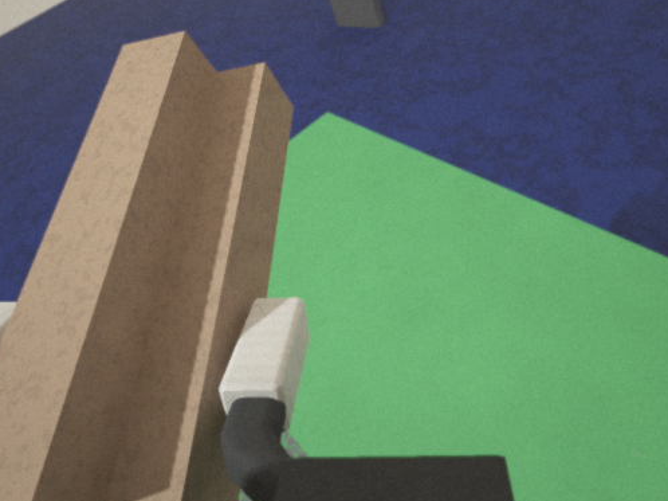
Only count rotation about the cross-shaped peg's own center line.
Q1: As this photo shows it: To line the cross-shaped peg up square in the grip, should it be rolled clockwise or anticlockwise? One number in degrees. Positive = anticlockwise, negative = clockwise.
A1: -13
